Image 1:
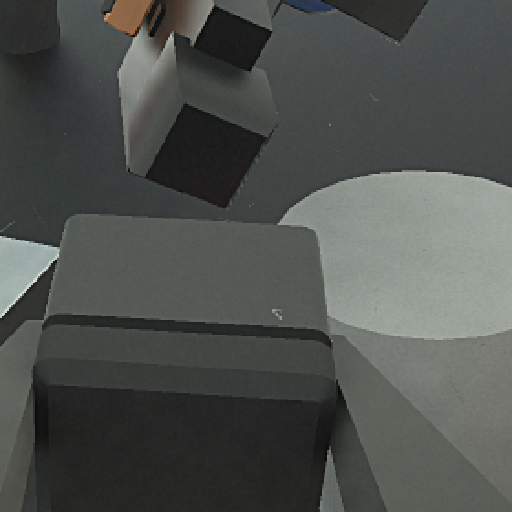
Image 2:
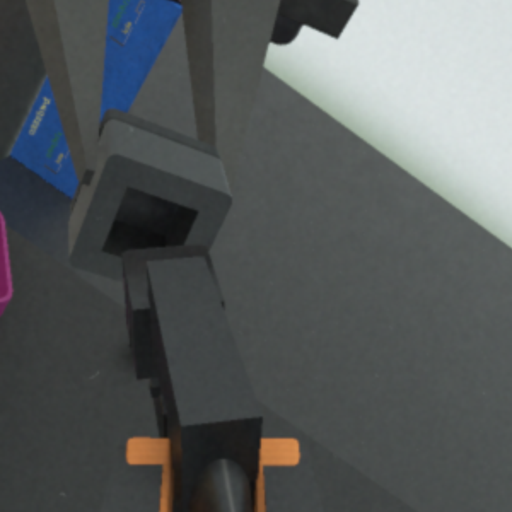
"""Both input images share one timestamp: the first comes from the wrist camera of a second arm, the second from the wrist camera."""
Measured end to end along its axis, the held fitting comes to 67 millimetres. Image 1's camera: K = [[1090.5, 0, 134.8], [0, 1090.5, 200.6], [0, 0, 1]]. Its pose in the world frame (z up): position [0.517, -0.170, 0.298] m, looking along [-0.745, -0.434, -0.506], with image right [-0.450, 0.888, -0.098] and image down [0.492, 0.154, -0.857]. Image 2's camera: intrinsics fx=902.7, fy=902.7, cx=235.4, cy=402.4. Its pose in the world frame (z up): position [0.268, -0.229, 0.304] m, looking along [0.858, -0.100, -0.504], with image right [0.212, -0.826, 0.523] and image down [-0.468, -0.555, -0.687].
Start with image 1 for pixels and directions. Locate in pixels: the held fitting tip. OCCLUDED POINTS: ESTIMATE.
(205, 157)

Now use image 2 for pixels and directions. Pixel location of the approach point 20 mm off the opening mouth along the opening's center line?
(156, 285)

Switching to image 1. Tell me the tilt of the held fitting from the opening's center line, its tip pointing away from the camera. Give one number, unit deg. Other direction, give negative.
-1

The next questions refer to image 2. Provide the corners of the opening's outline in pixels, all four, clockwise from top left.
(127, 186), (199, 211), (170, 273), (101, 251)

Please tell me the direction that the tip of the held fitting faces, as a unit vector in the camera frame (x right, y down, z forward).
[-0.20, -0.67, 0.72]

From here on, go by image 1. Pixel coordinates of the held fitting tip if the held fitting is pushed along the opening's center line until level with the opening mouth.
(201, 280)

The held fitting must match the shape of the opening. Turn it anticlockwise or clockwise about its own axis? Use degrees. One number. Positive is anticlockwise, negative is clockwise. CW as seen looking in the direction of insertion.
-23

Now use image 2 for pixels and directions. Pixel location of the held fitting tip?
(163, 275)

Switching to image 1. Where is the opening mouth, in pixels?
(185, 320)

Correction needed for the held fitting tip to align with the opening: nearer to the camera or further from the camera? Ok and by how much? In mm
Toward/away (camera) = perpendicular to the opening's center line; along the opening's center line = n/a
further, 5.4 mm

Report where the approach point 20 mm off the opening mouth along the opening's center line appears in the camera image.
(190, 219)

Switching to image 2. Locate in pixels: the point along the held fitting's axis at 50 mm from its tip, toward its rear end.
(215, 488)

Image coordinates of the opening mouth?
(149, 231)

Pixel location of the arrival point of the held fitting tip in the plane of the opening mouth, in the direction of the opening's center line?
(153, 205)

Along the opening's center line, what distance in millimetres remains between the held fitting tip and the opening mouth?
25.8 mm

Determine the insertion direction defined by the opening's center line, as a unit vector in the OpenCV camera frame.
[-0.13, -0.63, 0.76]

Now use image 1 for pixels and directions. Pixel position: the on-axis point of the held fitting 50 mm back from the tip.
(184, 12)
